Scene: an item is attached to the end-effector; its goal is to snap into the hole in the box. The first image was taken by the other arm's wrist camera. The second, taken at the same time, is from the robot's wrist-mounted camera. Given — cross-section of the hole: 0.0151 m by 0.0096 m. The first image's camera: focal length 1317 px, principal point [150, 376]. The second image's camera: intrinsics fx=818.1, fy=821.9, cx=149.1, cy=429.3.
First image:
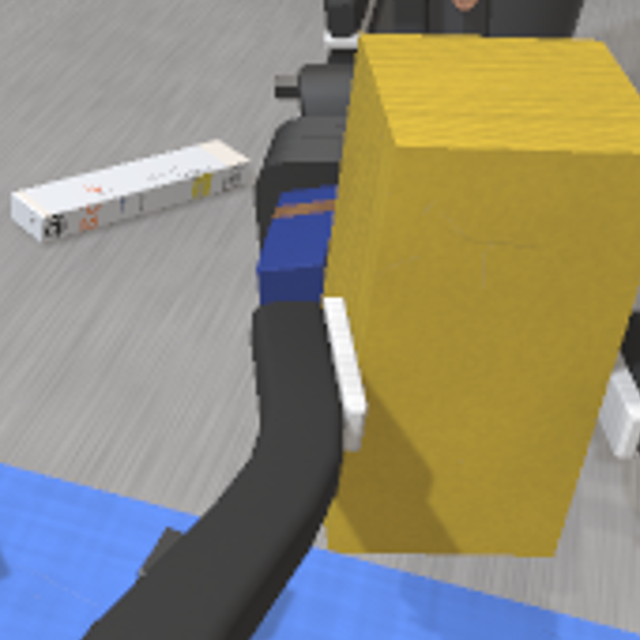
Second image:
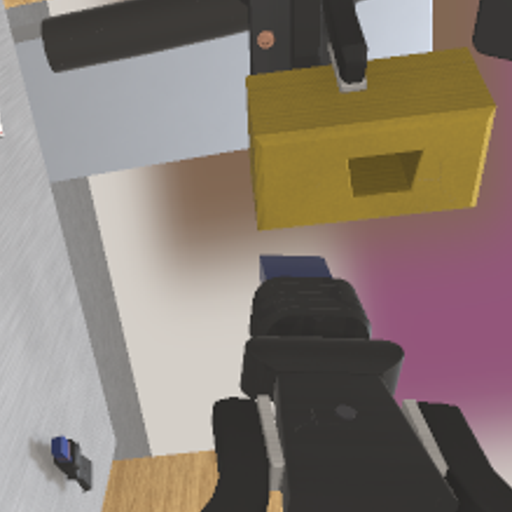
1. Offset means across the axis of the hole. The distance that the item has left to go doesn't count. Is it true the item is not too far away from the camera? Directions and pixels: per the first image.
No

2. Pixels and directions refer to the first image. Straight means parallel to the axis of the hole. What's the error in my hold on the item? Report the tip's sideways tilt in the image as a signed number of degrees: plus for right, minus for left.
-15°

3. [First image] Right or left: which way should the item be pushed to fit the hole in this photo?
It should be pushed to the right.
